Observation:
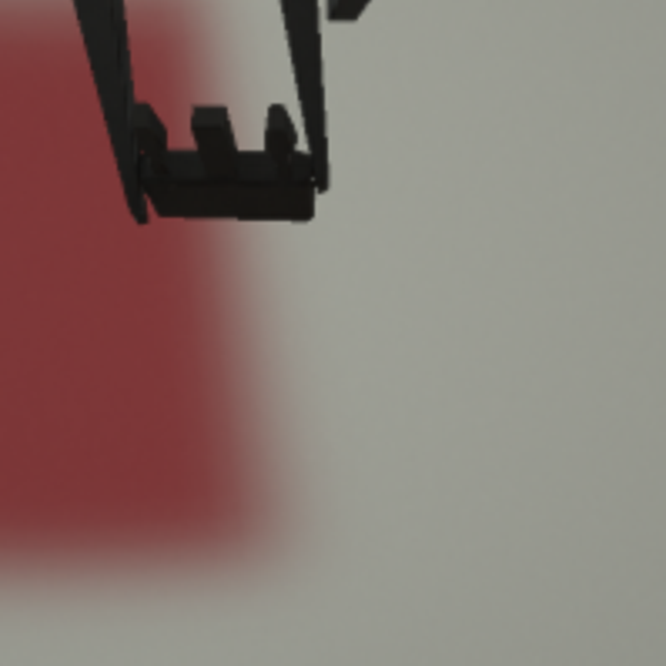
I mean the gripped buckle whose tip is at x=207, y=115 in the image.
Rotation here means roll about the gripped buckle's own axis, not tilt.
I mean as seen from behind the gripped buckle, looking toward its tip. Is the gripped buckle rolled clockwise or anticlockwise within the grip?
Anticlockwise
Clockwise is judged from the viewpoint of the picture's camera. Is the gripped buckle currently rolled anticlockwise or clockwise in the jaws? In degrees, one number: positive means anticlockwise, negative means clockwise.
-12
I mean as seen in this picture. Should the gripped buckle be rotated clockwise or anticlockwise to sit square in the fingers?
Anticlockwise
